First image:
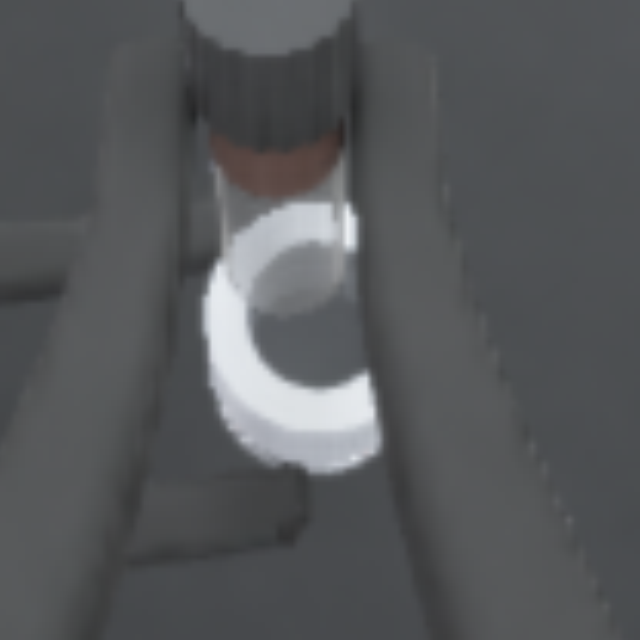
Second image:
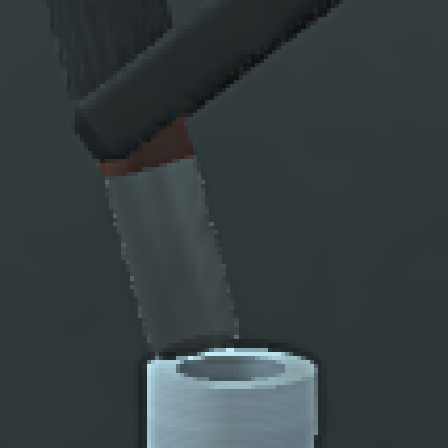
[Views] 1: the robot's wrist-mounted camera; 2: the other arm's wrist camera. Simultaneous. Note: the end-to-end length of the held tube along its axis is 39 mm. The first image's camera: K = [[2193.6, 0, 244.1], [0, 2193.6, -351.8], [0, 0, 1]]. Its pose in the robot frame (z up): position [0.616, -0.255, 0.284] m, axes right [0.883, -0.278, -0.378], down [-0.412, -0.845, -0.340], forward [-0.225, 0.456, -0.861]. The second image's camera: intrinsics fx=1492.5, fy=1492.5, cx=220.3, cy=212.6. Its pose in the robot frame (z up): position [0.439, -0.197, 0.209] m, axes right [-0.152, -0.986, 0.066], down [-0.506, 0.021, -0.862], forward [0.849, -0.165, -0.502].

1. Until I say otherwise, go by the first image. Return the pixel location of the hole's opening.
(318, 314)
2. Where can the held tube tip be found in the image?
(284, 263)
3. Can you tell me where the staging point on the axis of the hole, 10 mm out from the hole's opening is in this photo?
(321, 286)
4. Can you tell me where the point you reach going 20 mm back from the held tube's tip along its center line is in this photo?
(276, 130)
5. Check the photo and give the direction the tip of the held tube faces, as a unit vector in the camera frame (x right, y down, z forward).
[0.04, 0.68, 0.74]
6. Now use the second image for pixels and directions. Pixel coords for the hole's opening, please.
(230, 367)
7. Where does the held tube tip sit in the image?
(196, 345)
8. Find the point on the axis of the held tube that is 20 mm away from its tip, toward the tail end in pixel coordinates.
(146, 155)
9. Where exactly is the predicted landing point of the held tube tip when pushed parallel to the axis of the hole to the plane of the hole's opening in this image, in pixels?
(196, 372)
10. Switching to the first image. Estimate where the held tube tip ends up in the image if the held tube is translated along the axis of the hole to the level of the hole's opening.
(284, 272)
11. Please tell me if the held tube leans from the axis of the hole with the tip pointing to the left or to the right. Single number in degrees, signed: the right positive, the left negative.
2
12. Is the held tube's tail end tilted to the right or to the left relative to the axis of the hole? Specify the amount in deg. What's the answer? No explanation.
Left, 2°
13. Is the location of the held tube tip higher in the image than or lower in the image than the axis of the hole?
Higher
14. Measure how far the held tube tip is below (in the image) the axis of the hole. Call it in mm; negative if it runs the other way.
-3.2
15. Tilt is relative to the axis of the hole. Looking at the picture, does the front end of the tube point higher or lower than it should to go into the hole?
lower
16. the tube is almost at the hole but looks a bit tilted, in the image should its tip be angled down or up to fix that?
its tip should be angled up.
